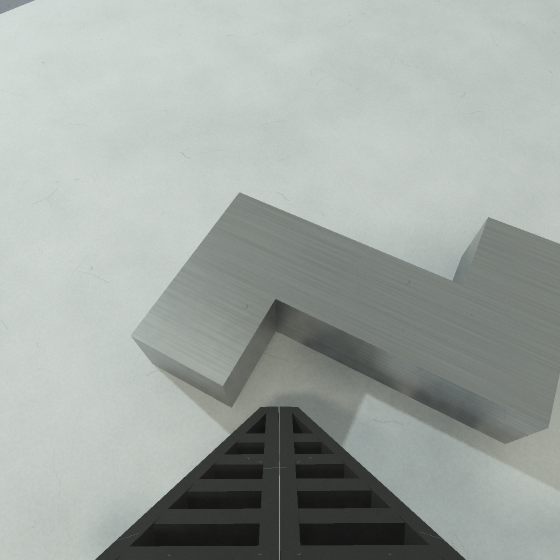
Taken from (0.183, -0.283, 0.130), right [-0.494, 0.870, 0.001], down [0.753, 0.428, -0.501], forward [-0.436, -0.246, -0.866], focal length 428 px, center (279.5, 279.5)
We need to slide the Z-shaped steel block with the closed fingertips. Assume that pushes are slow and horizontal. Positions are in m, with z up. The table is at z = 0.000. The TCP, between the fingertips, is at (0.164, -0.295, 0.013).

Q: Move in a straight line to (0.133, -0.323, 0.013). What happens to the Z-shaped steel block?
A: It slides, and turns clockwise by about 20° (seen from above).

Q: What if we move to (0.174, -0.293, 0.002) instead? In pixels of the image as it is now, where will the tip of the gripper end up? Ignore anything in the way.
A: (265, 475)

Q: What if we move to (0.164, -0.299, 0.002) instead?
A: (266, 427)
